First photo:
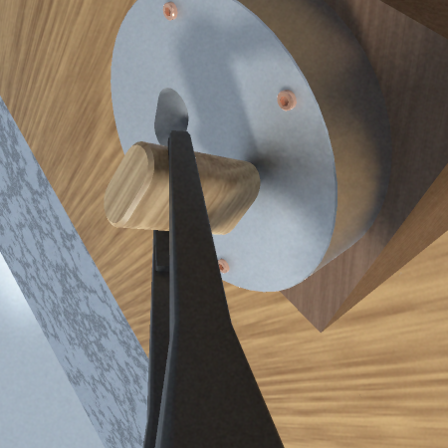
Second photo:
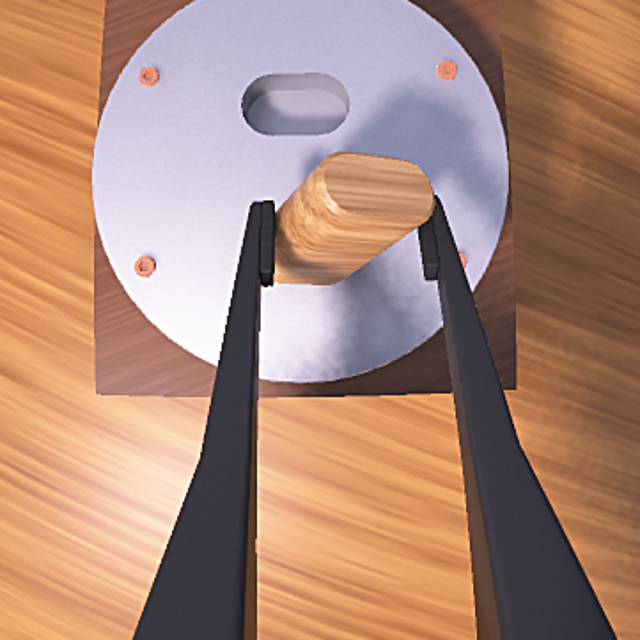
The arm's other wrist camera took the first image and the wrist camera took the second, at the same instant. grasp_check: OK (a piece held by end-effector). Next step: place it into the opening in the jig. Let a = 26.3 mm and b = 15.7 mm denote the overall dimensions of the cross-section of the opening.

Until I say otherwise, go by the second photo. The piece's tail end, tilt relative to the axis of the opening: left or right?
right

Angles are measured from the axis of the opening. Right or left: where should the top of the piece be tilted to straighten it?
left

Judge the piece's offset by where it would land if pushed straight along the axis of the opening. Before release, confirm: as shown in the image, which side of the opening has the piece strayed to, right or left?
Right

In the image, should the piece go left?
Yes
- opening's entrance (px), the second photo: [295, 104]
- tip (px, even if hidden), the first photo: [234, 198]
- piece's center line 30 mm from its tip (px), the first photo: [153, 188]
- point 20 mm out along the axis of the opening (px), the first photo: [122, 143]
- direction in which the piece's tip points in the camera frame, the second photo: [-0.40, 0.37, 0.84]
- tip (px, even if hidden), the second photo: [299, 256]
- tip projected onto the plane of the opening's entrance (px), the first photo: [247, 192]
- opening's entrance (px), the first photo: [170, 123]
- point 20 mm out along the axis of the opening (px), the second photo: [291, 79]

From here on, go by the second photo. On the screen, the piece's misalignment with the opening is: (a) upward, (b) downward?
(b) downward

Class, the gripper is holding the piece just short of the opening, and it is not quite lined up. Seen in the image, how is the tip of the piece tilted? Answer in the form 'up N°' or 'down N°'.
down 16°
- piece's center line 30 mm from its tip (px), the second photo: [358, 205]
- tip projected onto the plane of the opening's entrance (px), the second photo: [300, 257]

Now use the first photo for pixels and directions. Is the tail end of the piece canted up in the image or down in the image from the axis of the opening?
up

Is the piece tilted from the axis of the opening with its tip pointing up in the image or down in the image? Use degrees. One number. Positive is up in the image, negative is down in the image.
-27
